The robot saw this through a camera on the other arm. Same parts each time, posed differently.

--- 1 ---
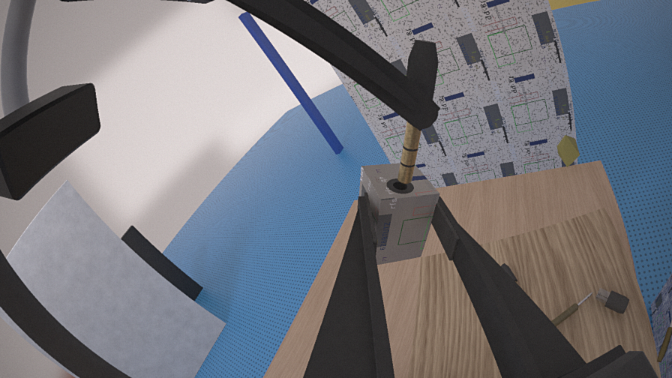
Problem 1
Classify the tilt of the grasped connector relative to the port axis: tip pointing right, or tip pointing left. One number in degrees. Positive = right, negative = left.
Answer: -1
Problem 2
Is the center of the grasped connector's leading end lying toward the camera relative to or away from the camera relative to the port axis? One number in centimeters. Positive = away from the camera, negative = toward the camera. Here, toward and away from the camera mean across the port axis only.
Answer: -0.08

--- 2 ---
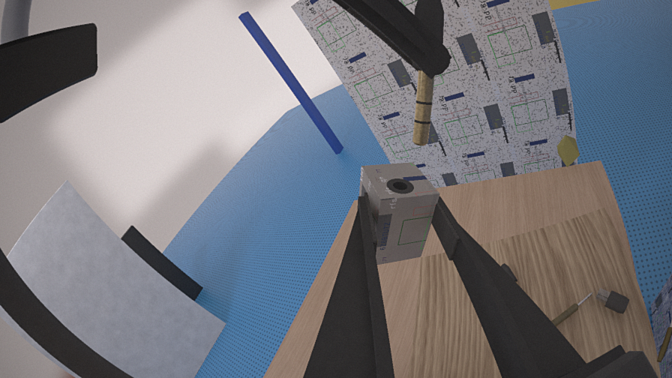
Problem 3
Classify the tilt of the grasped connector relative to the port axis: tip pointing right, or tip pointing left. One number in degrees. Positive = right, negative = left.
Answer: 3
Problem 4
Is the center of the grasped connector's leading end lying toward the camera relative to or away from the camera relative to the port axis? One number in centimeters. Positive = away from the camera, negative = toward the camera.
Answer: -0.28

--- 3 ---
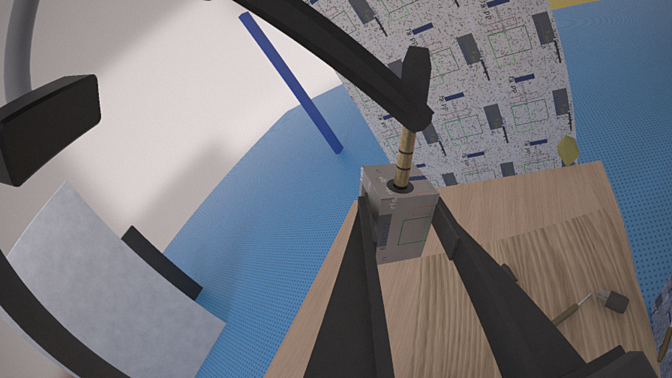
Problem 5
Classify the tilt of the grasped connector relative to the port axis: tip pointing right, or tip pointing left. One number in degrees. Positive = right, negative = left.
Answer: 0
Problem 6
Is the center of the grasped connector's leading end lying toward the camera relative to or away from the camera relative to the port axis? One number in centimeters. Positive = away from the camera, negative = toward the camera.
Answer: 0.00
